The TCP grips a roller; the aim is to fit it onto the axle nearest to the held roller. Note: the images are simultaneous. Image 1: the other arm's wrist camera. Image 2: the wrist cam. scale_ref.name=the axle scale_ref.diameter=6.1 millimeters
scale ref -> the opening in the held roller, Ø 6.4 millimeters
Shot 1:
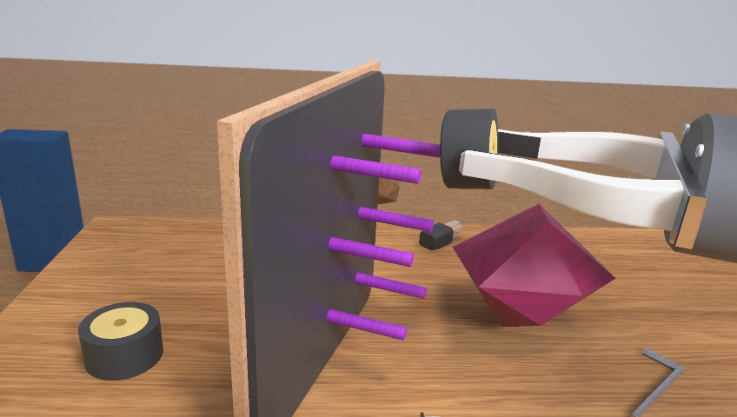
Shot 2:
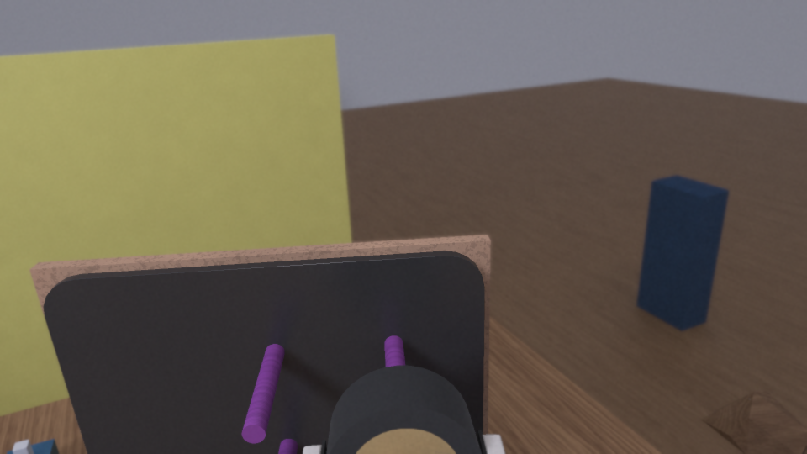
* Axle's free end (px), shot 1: (440, 151)
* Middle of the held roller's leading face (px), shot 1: (448, 149)
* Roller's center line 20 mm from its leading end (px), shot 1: (492, 149)
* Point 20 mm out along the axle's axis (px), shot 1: (482, 157)
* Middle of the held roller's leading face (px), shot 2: (400, 428)
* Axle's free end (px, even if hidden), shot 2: (400, 423)
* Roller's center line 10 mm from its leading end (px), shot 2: (402, 452)
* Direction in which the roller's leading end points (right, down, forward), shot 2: [-0.05, -0.22, 0.98]
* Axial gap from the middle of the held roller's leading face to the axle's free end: 3.8 mm
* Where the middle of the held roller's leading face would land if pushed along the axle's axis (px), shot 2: (399, 418)
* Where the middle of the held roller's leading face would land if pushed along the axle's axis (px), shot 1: (440, 148)

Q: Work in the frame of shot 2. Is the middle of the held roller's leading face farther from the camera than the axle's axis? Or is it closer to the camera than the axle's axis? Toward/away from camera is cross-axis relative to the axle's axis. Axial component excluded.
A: Closer

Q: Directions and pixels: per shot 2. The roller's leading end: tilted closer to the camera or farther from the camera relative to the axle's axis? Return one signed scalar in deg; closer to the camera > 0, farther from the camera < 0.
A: -9

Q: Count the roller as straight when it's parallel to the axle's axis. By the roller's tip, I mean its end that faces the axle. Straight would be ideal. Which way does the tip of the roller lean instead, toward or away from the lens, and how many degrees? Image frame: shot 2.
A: Away from the lens, 9°
